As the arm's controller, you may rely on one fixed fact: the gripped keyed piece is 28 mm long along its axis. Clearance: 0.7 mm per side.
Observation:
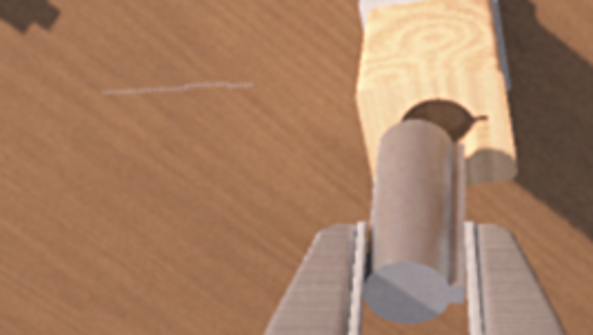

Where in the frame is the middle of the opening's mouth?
(437, 135)
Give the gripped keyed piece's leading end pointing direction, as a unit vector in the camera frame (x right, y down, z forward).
[0.04, -0.57, 0.82]
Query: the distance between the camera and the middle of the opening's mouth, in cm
16.8 cm
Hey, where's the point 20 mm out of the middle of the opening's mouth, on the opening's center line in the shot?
(439, 203)
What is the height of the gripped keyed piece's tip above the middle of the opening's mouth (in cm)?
0.79
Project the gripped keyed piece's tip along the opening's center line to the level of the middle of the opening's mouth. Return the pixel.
(416, 124)
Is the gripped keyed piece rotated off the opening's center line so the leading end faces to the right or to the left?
Right
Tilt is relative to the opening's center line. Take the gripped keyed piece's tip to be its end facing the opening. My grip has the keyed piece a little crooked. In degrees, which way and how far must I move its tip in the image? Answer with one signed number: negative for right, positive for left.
2°
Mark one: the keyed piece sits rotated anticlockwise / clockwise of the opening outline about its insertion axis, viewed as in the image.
clockwise
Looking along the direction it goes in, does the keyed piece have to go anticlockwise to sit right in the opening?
Yes
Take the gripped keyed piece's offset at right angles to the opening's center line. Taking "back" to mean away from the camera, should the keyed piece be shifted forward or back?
back
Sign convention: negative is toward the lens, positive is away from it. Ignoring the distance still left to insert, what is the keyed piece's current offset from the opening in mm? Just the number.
-1.7
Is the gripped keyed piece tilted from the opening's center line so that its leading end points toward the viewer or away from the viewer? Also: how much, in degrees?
12° toward
